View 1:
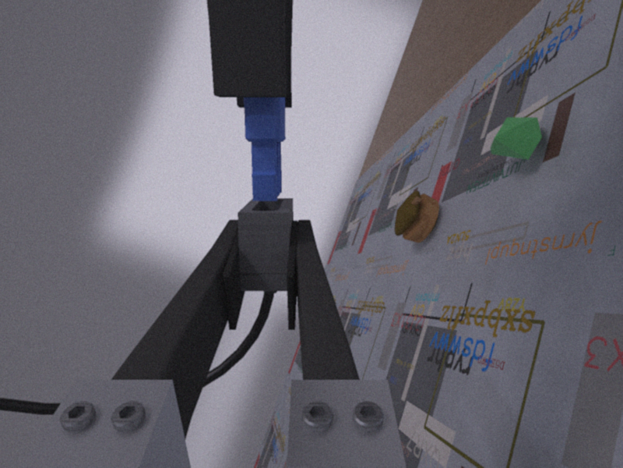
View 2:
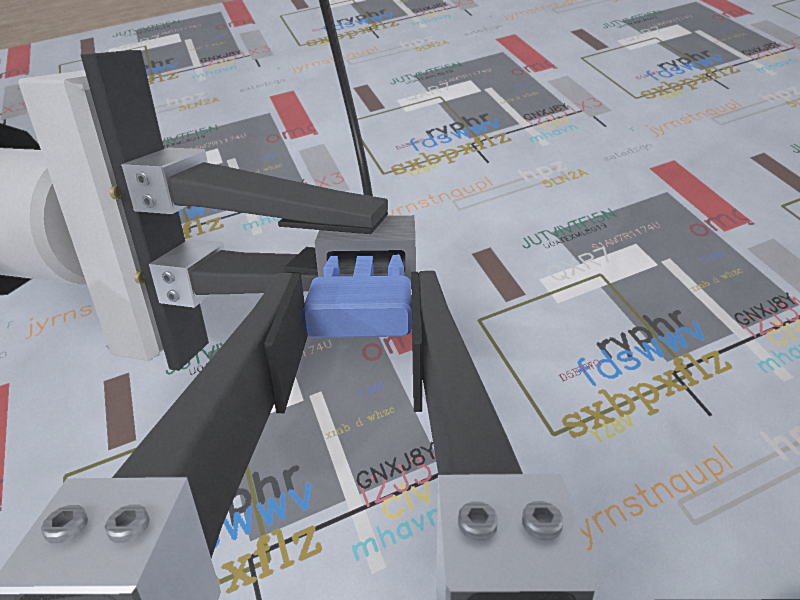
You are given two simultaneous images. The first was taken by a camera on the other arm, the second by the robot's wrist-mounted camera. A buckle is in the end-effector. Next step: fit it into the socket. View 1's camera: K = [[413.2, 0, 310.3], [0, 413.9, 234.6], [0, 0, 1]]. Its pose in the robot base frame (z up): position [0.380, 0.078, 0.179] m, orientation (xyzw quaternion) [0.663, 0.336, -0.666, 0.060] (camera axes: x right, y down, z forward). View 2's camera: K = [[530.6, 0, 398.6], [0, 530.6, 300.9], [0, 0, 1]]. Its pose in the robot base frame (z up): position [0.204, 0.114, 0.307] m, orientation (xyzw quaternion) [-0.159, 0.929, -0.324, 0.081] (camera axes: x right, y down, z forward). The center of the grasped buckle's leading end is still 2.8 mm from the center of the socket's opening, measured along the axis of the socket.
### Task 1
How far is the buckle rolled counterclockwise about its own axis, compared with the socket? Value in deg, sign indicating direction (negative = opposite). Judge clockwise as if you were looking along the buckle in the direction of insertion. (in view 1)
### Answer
0
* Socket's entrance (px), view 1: (268, 204)
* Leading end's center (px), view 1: (268, 196)
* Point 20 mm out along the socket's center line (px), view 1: (267, 142)
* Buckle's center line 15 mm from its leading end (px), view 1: (267, 149)
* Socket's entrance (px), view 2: (366, 262)
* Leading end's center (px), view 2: (365, 265)
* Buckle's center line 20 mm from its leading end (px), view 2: (361, 294)
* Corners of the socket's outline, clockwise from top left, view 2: (325, 251), (405, 249), (405, 272), (328, 274)
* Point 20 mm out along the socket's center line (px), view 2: (361, 290)
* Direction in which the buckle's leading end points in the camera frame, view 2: [0.01, -0.48, 0.88]
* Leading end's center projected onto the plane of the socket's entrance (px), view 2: (366, 262)
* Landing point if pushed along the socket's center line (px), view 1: (268, 204)
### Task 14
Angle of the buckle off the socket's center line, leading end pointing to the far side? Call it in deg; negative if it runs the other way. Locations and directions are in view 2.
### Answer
0
